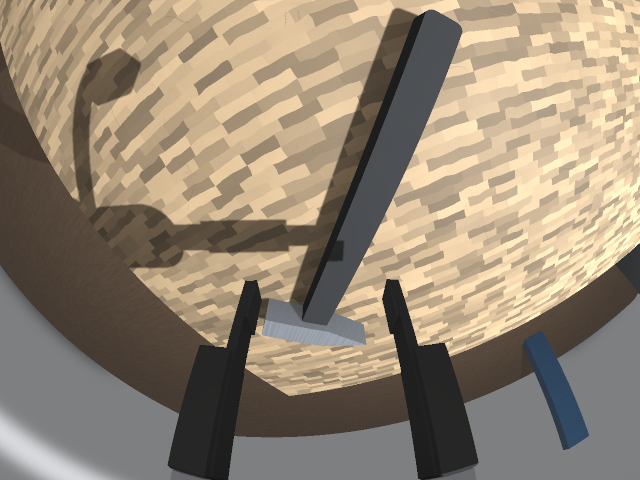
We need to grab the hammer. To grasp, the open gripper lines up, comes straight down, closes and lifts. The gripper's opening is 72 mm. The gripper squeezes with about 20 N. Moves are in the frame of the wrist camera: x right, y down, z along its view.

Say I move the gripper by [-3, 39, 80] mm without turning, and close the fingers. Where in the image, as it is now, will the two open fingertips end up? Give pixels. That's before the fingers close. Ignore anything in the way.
[278, 315] and [358, 314]

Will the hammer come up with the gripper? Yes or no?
No

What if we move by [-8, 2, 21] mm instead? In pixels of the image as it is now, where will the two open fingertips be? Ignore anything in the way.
[254, 286] and [363, 286]

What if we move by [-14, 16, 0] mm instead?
[237, 314] and [359, 315]
